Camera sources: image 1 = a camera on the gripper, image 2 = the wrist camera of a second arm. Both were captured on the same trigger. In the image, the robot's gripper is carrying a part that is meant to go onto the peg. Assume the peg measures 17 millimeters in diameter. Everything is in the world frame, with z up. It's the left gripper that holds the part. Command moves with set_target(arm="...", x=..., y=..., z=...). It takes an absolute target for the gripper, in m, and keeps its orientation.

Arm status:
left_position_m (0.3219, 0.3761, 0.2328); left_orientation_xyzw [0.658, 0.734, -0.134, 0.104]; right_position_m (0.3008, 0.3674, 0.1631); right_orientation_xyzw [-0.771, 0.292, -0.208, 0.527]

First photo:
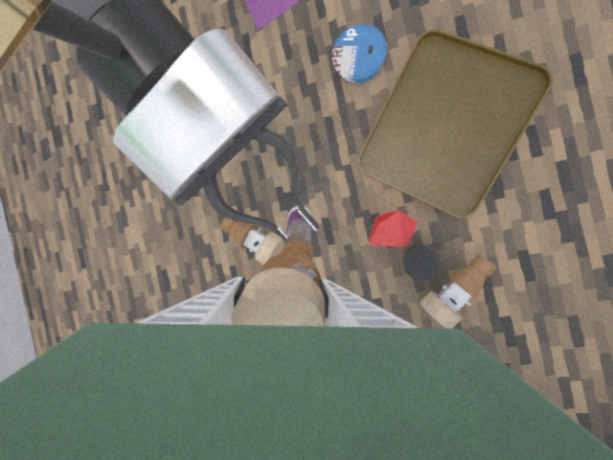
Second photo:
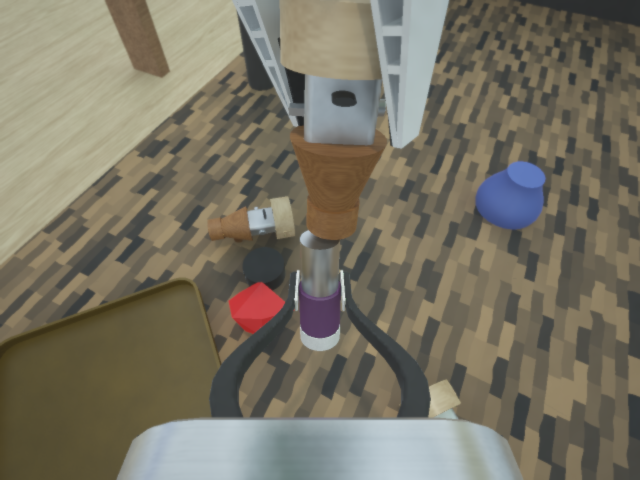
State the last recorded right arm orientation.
[-0.771, 0.292, -0.208, 0.527]
